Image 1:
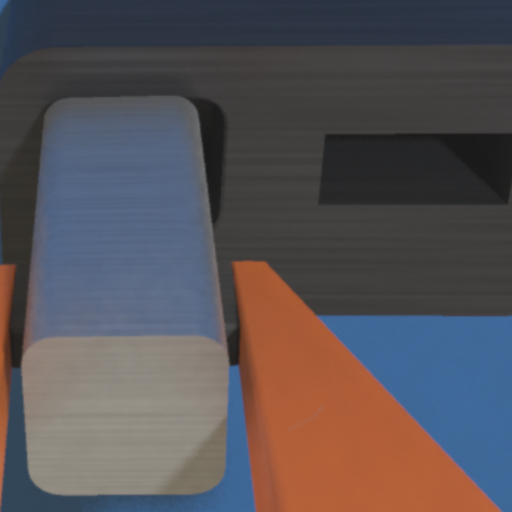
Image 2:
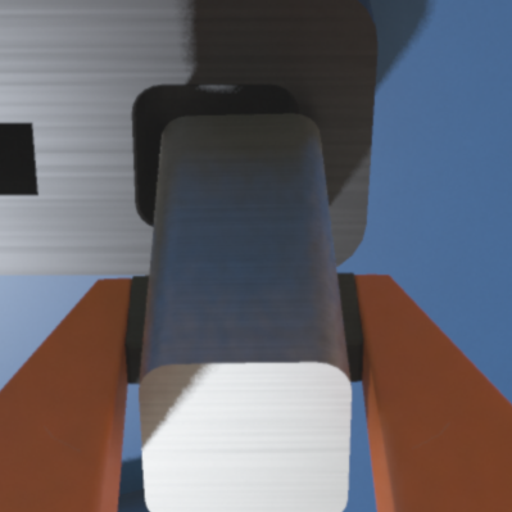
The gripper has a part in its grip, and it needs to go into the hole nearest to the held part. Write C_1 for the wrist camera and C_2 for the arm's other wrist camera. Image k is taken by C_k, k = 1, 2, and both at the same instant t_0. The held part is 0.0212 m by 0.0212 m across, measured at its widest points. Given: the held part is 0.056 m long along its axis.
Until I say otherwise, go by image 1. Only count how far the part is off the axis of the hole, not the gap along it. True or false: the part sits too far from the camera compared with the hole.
False
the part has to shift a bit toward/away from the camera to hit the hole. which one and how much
away, 2.5 mm
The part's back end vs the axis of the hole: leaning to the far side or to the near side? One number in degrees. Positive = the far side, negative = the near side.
0
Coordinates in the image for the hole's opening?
(146, 170)
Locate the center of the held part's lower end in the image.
(121, 165)
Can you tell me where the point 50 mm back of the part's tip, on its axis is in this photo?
(125, 385)
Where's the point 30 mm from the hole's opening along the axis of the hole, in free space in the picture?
(151, 286)
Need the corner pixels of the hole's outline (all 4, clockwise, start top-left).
(69, 101), (226, 100), (219, 235), (71, 235)
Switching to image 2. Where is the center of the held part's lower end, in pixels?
(241, 185)
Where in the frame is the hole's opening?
(215, 159)
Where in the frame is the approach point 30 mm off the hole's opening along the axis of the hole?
(213, 276)
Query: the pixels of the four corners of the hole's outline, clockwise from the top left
(133, 87), (296, 86), (292, 227), (138, 227)
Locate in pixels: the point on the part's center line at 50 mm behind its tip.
(244, 412)
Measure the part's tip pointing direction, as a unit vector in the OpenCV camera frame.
[0.04, -0.54, 0.84]
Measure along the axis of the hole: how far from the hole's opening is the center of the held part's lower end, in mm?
3.1 mm
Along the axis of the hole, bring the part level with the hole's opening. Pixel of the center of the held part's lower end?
(241, 174)
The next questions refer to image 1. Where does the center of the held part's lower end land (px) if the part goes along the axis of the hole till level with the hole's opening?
(121, 155)
